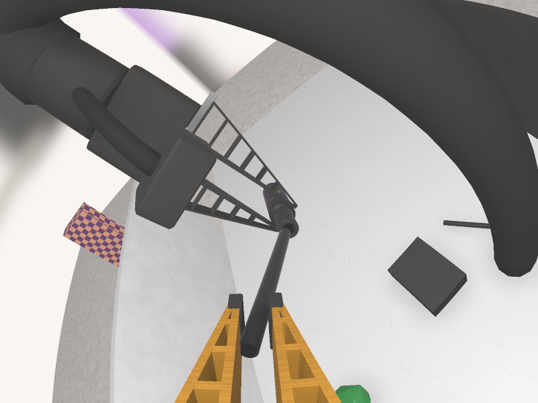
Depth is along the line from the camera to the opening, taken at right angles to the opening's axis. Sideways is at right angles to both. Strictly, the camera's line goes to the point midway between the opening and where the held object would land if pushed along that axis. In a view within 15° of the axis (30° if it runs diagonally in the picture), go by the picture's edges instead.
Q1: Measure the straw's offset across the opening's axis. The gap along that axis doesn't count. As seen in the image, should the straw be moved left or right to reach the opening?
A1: Right
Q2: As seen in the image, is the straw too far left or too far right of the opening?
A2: Too far left
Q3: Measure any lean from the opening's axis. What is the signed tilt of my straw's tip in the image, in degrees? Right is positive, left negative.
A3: 13°
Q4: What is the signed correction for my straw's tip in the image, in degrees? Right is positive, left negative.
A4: -13°
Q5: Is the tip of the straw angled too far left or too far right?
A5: Too far right
